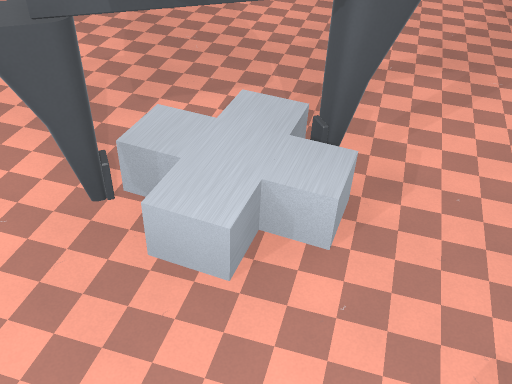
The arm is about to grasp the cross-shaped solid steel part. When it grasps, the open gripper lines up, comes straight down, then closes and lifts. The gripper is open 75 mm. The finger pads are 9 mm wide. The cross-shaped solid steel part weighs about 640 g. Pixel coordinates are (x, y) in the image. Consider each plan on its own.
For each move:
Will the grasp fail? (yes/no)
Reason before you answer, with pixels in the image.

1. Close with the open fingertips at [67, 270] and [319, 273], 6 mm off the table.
Way in: clear.
The fingers overlap it by 16 mm from their tips.
They meet a corner or a slope.
That's too steep for friction to hold.
Answer: yes

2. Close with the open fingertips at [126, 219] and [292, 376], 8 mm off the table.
Way in: clear.
The fingers overlap it by 14 mm from their tips.
They only catch its edge, so the first finger pushes it aside.
Answer: yes
